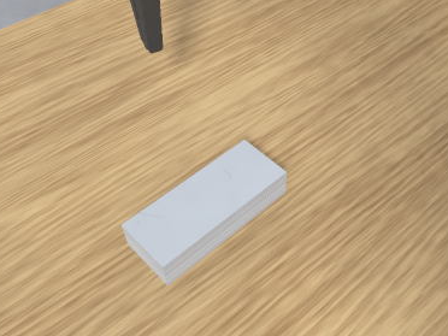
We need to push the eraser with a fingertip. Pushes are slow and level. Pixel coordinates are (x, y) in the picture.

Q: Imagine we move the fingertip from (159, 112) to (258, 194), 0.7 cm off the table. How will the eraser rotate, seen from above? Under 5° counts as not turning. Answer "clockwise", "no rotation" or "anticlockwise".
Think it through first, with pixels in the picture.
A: In the picture, it goes mostly right.
The center of mass is at (208, 207).
The push's line passes above the center of mass.
Pushing right, above the center of mass, turns it clockwise.
Answer: clockwise
